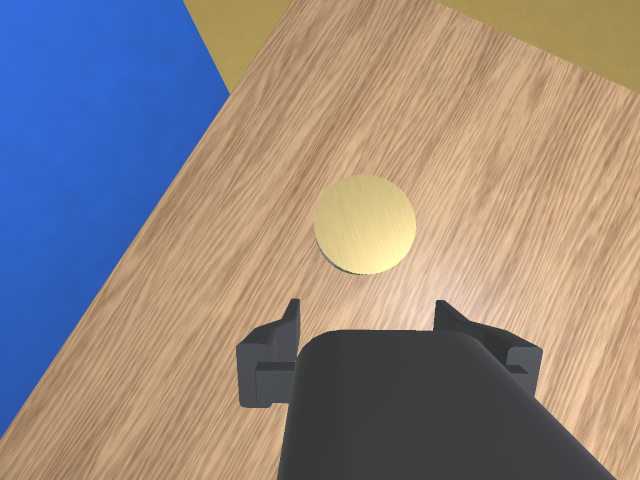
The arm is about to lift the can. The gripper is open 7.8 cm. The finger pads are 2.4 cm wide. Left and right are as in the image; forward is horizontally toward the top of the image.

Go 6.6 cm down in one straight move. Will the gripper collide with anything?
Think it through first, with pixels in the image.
Path of the gripper's tip: (366, 318) to (354, 306)
Height above the table: 9.2 cm to 2.6 cm
Nothing is in the way.
Answer: No.
